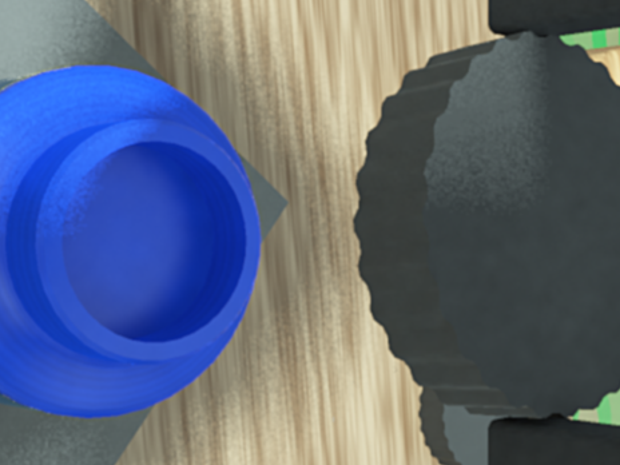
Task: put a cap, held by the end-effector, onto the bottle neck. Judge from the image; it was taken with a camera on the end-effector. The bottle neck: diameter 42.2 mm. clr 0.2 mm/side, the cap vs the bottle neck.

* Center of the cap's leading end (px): (494, 230)
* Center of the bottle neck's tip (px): (160, 241)
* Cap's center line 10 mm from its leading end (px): (554, 224)
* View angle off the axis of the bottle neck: 31 deg
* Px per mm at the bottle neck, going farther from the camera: 5.3
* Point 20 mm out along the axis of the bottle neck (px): (229, 242)
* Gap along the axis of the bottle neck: 76 mm
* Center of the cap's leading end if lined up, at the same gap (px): (488, 244)
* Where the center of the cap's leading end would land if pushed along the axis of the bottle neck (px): (166, 231)

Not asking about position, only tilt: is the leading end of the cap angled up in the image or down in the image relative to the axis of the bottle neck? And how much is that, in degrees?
Down, 4 deg
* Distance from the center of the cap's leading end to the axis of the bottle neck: 2 mm
